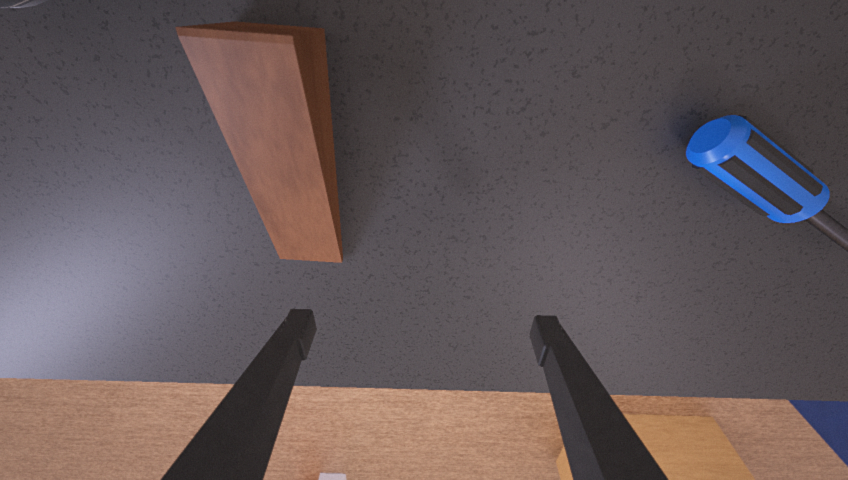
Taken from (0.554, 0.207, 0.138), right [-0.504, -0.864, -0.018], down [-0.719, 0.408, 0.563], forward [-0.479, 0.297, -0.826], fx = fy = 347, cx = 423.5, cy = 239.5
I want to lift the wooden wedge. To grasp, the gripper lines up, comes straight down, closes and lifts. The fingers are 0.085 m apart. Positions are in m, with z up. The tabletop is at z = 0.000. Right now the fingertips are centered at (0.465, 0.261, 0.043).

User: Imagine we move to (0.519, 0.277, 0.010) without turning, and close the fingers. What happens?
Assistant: It's held firmly, and lifts cleanly.

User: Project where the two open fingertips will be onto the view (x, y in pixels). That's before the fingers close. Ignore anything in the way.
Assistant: (222, 191) and (428, 196)

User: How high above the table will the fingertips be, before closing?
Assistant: 0.010 m

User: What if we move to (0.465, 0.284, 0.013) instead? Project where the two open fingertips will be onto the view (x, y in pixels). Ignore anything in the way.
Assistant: (295, 289) and (470, 293)

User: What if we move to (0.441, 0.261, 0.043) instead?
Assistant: (351, 353) and (551, 358)
